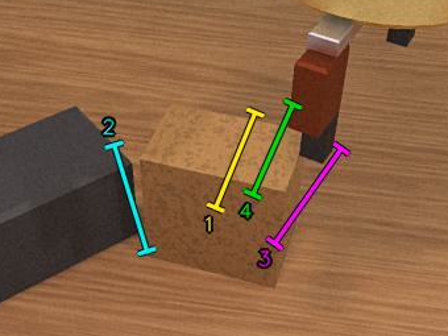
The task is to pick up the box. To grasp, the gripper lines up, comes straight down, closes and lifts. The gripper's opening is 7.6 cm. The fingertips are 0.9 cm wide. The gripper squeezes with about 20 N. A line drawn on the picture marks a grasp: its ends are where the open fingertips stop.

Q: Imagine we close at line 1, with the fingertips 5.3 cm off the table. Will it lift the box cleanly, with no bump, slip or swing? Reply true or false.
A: true
